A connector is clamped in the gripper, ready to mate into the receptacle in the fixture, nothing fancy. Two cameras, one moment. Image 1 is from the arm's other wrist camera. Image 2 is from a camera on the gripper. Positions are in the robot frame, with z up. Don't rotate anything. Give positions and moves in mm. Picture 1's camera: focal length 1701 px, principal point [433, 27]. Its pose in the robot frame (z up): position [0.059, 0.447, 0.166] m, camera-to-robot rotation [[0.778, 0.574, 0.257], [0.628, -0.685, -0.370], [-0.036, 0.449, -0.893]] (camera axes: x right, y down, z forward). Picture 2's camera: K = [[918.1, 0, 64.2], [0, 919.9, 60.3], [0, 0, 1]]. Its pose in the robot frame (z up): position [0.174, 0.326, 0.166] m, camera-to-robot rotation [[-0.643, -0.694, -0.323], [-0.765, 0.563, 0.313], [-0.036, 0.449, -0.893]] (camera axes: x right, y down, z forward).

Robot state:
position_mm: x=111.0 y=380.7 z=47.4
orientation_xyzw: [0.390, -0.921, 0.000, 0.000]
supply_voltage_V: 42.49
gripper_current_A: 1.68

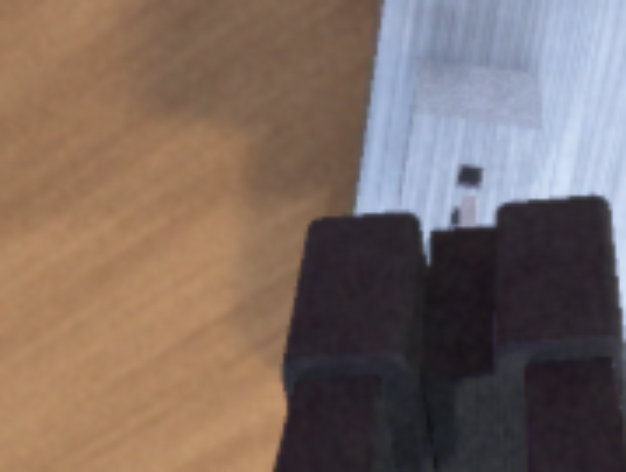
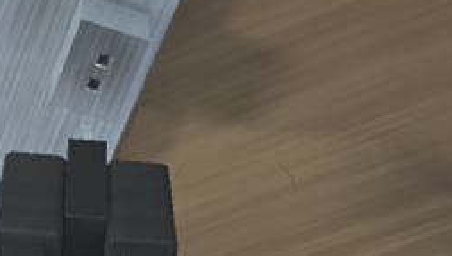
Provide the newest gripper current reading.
1.68 A

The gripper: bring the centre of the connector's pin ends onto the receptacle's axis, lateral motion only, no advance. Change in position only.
x=2.9 y=-5.2 z=0.0

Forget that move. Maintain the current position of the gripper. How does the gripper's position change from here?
x=0.0 y=0.0 z=0.0
